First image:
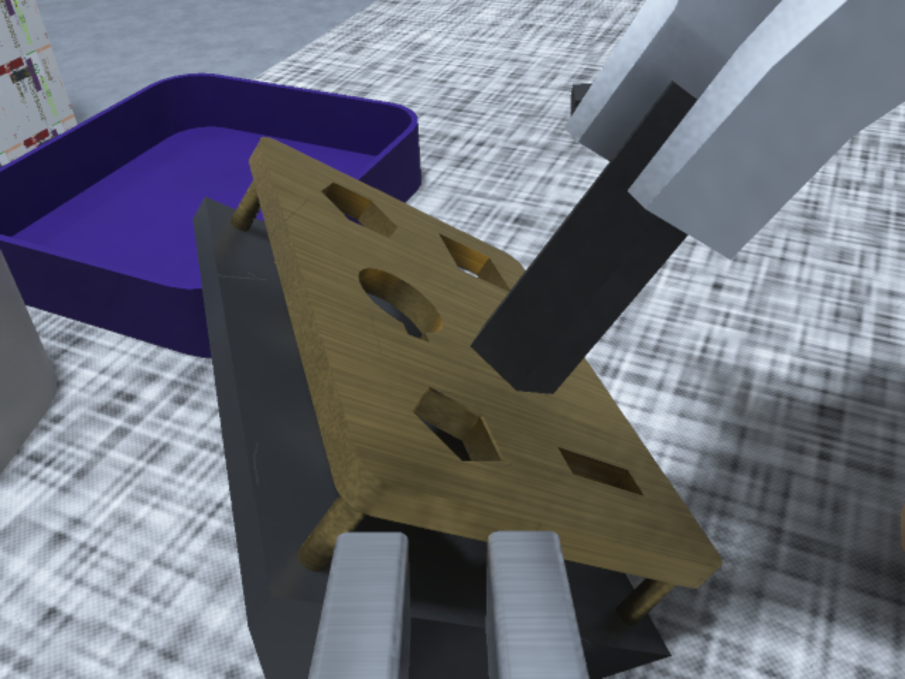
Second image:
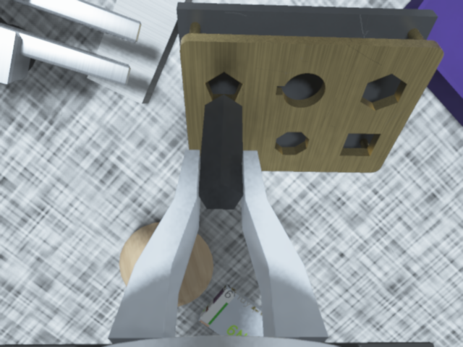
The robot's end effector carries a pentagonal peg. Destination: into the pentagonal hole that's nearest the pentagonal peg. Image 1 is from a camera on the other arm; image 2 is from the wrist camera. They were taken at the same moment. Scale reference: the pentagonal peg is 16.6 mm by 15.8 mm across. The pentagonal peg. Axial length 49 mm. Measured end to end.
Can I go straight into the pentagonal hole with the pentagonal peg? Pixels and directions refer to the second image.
Yes. It's lined up and straight, so slide it straight in.
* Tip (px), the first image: (510,362)
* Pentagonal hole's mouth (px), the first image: (458,426)
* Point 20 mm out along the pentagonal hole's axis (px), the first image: (527,338)
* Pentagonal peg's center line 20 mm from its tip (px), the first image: (586,268)
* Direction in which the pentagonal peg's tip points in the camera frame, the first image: [-0.56, 0.74, 0.38]
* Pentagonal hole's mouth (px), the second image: (223,89)
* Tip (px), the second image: (223,110)
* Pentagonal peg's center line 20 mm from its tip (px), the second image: (222,141)
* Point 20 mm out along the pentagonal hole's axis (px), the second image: (223,117)
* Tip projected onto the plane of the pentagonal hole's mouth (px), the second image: (223,89)
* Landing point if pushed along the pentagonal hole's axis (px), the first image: (459,426)
